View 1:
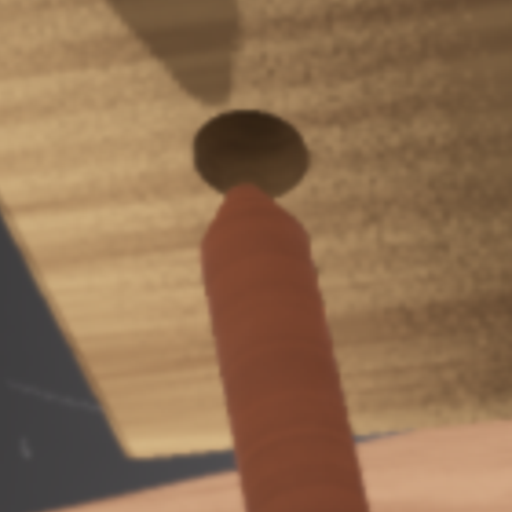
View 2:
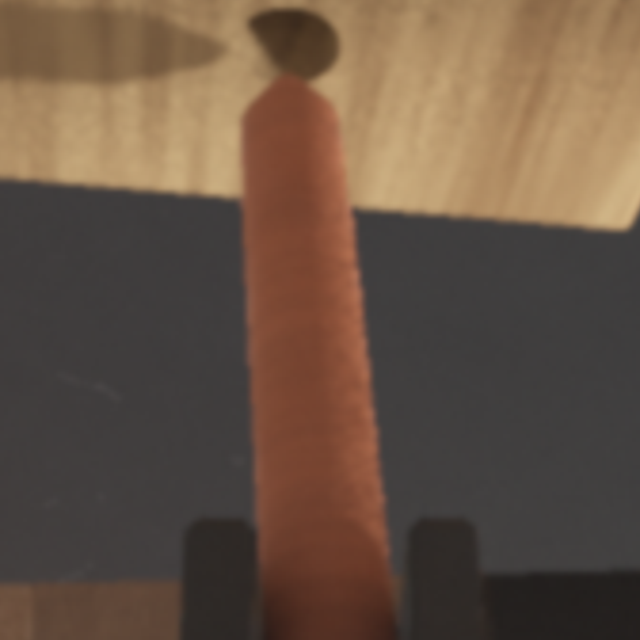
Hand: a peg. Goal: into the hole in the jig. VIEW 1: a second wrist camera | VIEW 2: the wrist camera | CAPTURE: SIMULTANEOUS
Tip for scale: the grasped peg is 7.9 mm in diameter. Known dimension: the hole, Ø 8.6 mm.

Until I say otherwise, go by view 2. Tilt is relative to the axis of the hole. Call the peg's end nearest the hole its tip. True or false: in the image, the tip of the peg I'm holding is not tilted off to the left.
False
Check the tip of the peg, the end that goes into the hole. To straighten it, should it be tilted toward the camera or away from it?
Toward the camera
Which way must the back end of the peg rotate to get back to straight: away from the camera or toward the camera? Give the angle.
Away from the camera, 10°
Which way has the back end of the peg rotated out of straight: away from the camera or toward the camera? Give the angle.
Toward the camera, 10°
